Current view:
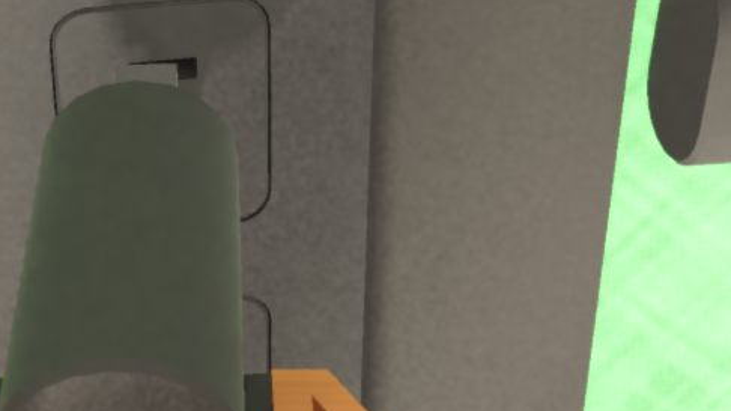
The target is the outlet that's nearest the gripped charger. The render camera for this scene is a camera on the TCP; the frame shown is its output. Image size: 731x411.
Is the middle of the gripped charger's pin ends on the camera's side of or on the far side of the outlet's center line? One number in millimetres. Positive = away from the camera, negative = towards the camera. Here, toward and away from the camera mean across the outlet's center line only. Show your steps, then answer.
Tip at [149, 118], outlet at [164, 120]
Gap along the axis ≈ 2.0 mm
Pushed straight in, it lands at [147, 109]
Its miss has a component of 15.0 px towards the camera
Scale that way ≈ 7.75 px/mm
Offset = 15.0 / 7.75 = 1.9 mm
So: -1.9
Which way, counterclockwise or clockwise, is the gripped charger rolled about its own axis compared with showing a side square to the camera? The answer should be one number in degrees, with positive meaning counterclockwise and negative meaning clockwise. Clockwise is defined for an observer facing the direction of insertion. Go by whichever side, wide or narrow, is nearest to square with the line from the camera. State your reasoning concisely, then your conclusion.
Across its tip, its midline runs from [120, 119] to [178, 118]
Square to the camera, that would run from [120, 116] to [178, 120]
So it's rolled about 5° counterclockwise
So: +5
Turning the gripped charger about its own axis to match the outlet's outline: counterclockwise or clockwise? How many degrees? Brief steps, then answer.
Across its tip, its midline runs from [120, 119] to [178, 118]
Matched to the outlet, that would run from [120, 119] to [178, 118]
So it's rolled about 0°
So: 0 deg
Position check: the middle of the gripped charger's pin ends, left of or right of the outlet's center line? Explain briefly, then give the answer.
Tip at [149, 118], outlet at [164, 120]
Gap along the axis ≈ 2.0 mm
Pushed straight in, it lands at [147, 109]
Its miss has a component of 14.2 px left
Scale that way ≈ 9.13 px/mm
Offset = 14.2 / 9.13 = 1.6 mm
So: left
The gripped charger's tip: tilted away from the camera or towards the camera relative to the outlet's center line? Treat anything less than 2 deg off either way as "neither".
neither
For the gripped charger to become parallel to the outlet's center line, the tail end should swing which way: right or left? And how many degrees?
9 deg right
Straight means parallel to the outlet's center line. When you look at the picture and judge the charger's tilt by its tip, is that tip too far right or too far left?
The tip is too far right.
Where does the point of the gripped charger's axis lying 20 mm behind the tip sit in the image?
[142, 232]
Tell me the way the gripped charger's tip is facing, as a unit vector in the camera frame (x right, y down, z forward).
[-0.01, -0.51, 0.86]
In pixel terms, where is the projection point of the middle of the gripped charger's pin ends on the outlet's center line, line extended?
[166, 130]
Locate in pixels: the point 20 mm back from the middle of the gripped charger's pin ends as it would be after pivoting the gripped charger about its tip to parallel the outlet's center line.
[172, 226]
